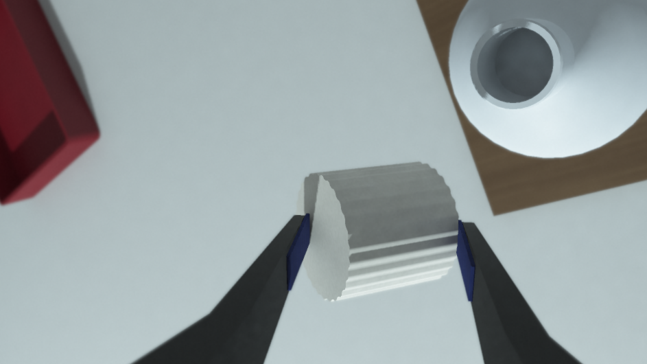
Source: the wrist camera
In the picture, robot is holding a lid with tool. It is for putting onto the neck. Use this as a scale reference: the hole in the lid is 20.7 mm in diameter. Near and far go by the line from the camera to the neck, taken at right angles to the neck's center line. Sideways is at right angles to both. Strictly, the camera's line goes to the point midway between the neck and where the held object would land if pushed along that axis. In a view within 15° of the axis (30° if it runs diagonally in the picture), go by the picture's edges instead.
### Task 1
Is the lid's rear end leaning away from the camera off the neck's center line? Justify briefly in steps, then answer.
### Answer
If it were straight, the lid would be seen about 29° from end-on
It's seen about 56° from end-on
Its rear end leans 56 - 29 = 27° away from the camera, so its leading end points toward the camera
Final answer: yes
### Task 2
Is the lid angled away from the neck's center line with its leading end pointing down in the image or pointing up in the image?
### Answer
down
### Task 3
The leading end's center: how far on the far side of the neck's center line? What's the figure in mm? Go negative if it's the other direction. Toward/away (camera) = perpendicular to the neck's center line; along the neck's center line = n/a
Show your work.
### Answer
Leading end at x=422, y=220, neck at x=513, y=65
Gap along the axis ≈ 10.8 mm
Pushed straight on, it lands at x=440, y=207
Its miss has a component of 133.4 px away from the camera
Scale that way ≈ 4.32 px/mm
Offset = 133.4 / 4.32 = 30.9 mm
Final answer: 30.9
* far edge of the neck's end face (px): x=475, y=89
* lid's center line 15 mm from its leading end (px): x=363, y=229
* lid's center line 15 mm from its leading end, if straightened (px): x=392, y=242
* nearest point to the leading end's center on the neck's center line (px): x=499, y=69
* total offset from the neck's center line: 36.8 mm
